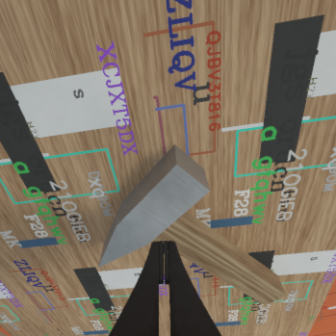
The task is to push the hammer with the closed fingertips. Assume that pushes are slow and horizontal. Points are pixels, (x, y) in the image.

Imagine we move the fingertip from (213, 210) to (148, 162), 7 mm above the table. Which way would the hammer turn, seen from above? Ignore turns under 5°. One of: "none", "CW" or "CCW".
CCW
